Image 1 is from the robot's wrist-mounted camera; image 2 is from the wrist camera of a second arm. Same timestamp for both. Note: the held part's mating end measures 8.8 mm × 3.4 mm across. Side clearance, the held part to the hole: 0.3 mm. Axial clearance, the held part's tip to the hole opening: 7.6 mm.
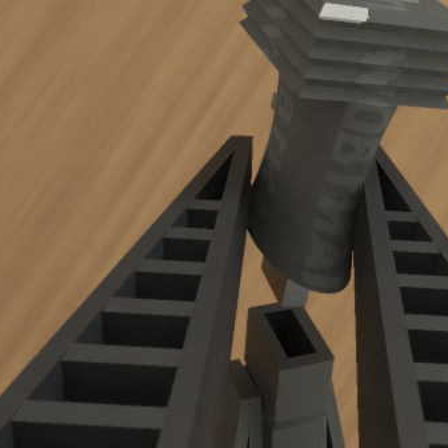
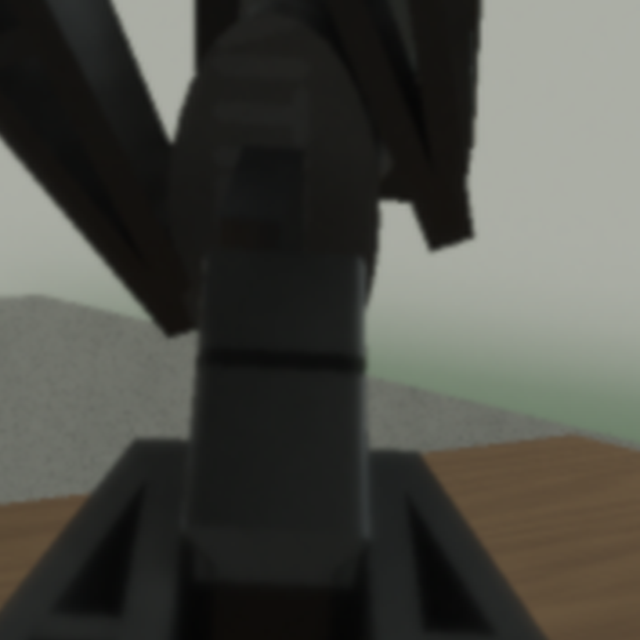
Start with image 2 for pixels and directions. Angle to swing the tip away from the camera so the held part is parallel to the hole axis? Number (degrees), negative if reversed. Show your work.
Tip at (250, 288)
30 mm back along its center line: (327, 49)
If it were straight, that would be at (264, 44)
The difference has a component of 0.3 px toward the camera
At about 14.3 px/mm, that's 0.3 / 14.3 = 0.0 mm
Its rear end leans asin(0.0 / 30) = 0° that way
Final answer: 0
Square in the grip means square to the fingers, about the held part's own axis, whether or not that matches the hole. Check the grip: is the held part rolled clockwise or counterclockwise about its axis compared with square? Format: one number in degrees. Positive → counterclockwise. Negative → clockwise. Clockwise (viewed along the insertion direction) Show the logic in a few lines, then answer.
Across its tip, its midline runs from (220, 286) to (280, 291)
Square in the fingers, that would run from (222, 295) to (278, 281)
So it's rolled about 21° counterclockwise
Final answer: 21
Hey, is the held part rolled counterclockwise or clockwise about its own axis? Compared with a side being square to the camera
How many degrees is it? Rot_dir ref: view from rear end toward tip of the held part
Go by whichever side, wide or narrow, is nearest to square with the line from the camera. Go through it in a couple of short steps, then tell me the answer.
Across its tip, its midline runs from (220, 286) to (280, 291)
Square to the camera, that would run from (221, 279) to (279, 298)
So it's rolled about 16° clockwise
Final answer: clockwise, 16°
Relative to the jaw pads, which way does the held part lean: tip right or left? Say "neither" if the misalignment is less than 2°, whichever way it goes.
left
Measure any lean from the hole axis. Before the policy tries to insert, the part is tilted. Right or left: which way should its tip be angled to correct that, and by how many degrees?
Right, 8 degrees
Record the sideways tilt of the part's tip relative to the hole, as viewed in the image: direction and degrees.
Left, 8°
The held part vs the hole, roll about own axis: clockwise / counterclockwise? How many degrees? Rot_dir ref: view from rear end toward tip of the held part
clockwise, 3°
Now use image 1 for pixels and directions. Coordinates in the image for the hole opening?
(289, 332)
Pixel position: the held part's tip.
(282, 287)
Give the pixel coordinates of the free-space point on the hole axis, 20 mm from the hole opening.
(303, 206)
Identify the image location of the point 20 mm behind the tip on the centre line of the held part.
(316, 152)
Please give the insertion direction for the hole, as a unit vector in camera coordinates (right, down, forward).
[-0.10, 0.90, 0.43]
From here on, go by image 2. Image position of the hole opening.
(279, 365)
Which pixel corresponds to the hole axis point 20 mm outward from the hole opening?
(285, 175)
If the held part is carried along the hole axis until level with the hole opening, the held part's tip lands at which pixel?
(245, 367)
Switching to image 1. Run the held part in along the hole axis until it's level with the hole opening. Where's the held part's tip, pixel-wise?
(277, 333)
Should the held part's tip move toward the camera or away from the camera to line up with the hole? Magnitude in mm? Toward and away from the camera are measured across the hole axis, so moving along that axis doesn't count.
away, 0.5 mm
